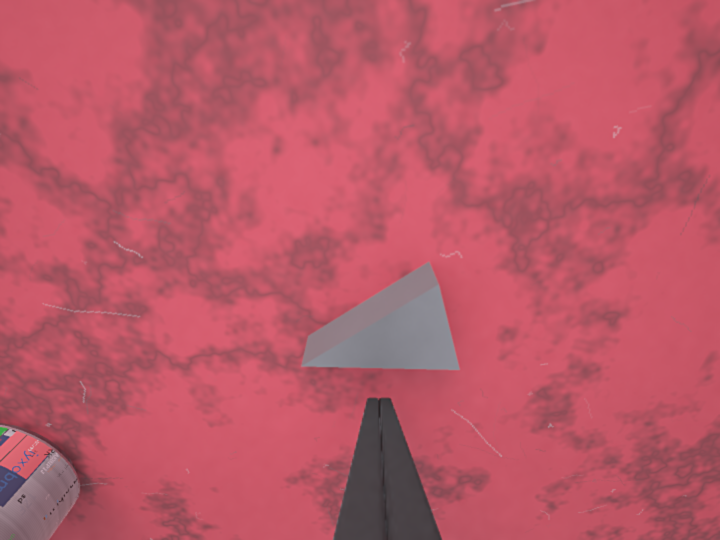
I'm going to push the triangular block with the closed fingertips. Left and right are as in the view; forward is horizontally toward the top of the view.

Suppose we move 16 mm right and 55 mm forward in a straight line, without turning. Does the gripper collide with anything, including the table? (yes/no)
yes
